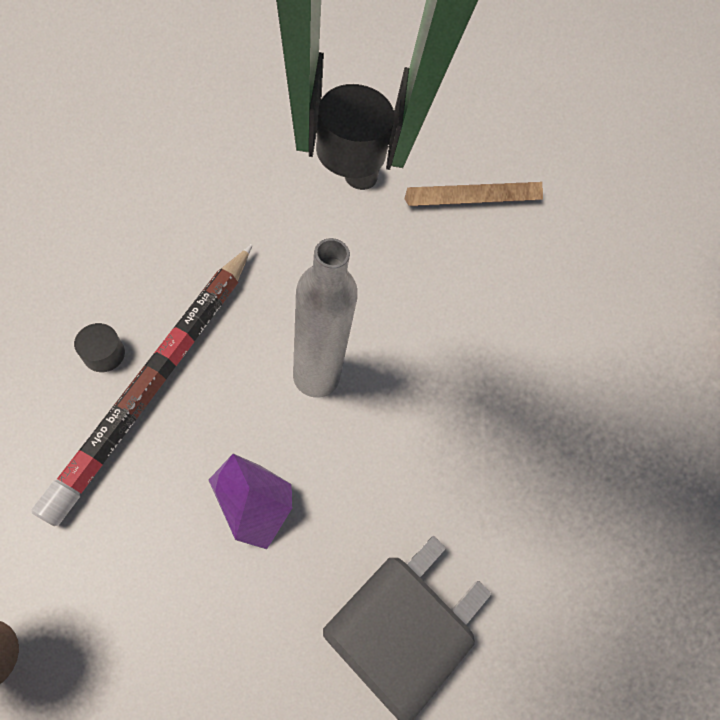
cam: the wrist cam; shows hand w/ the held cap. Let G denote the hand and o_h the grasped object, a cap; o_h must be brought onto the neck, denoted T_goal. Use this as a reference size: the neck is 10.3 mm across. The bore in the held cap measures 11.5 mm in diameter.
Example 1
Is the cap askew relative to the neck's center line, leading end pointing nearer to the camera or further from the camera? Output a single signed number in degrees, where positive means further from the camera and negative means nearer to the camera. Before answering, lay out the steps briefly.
If it were straight, the cap would be seen about 43° from end-on
It's seen about 43° from end-on
Its top leans 43 - 43 = 0°
=> 0
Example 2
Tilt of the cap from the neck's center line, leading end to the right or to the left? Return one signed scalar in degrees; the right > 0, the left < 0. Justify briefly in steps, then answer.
Leading end at (351, 151)
10 mm back along its center line: (355, 118)
If it were straight, that would be at (355, 118)
The difference has a component of 0.2 px to the right
At about 4.63 px/mm, that's 0.2 / 4.63 = 0.0 mm
Its top leans asin(0.0 / 10) = 0° that way
=> 0
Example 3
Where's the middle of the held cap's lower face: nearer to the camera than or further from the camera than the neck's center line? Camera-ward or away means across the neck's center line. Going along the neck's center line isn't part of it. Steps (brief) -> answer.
Leading end at (351, 151), neck at (332, 252)
Gap along the axis ≈ 37.5 mm
Pushed straight on, it lands at (338, 244)
Its miss has a component of 9.1 px further from the camera
Scale that way ≈ 2.93 px/mm
Offset = 9.1 / 2.93 = 3.1 mm
=> Further
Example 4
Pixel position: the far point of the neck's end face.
(334, 237)
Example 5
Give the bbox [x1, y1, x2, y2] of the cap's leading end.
[316, 123, 385, 179]
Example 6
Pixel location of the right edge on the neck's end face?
(349, 255)
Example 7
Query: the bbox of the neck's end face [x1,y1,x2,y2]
[314, 237, 349, 268]
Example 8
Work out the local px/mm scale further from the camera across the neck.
3.0
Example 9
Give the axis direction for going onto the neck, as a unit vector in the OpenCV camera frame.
[-0.11, 0.41, 0.91]
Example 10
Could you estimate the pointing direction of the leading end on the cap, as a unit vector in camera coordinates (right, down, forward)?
[-0.12, 0.40, 0.91]
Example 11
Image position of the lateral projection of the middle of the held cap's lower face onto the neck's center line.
(343, 160)
